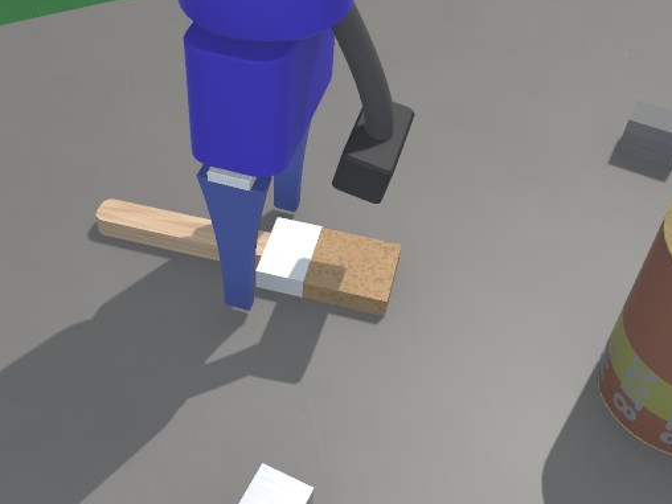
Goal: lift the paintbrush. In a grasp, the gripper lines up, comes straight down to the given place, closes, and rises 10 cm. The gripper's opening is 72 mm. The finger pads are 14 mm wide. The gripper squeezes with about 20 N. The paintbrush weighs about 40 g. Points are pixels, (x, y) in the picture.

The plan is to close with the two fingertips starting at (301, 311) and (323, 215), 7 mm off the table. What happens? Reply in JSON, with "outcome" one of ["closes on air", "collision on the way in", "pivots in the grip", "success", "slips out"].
{"outcome": "success"}
